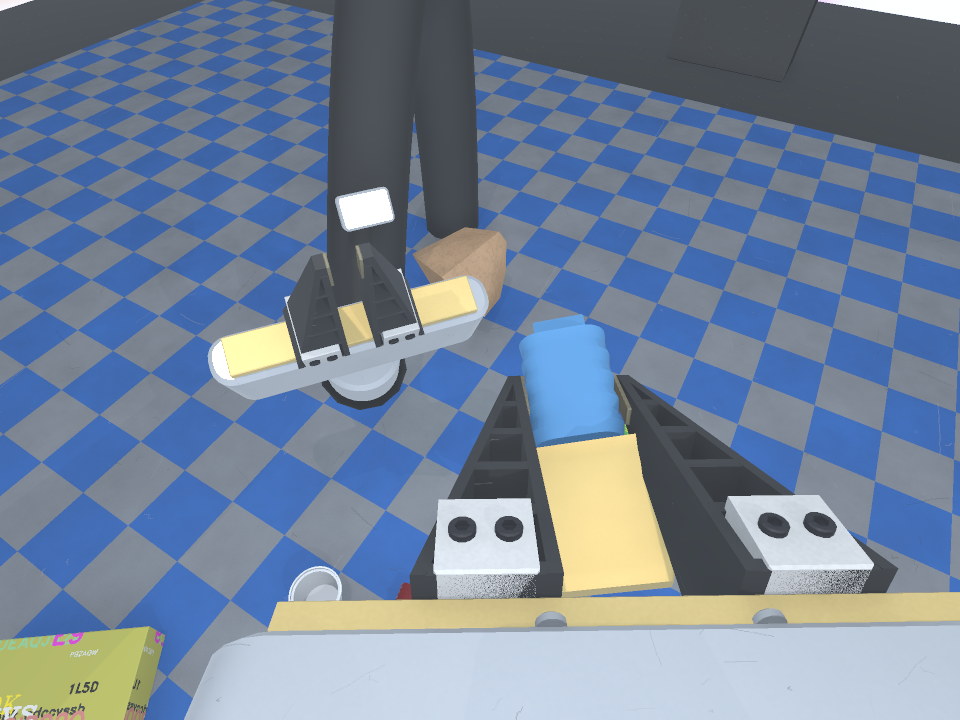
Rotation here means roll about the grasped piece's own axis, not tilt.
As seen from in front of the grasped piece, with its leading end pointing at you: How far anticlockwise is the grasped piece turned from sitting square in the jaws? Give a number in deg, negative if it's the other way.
-13
